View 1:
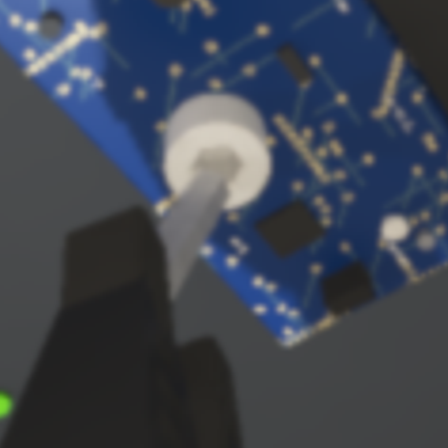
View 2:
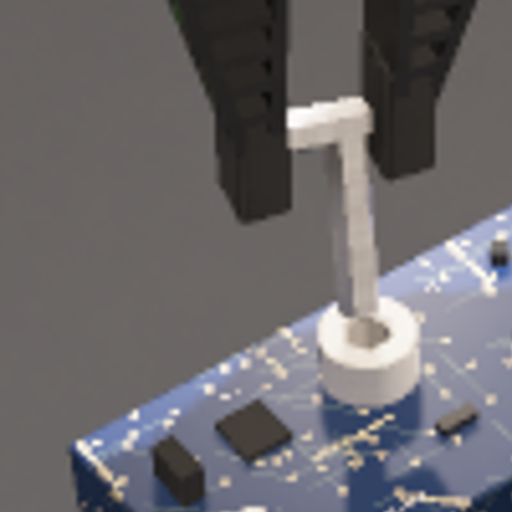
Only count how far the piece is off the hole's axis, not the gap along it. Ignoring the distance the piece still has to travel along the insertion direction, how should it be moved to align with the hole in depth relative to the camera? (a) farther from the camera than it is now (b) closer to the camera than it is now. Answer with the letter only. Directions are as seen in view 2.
b
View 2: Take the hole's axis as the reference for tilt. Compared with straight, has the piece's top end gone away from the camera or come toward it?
Away
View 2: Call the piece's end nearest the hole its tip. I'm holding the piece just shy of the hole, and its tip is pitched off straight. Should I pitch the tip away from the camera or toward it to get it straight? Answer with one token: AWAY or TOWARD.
AWAY
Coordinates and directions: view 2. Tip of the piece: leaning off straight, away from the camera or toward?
Toward
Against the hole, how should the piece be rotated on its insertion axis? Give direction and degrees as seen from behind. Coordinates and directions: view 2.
Anticlockwise 14°
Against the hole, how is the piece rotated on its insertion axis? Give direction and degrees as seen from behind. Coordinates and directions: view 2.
Clockwise 14°
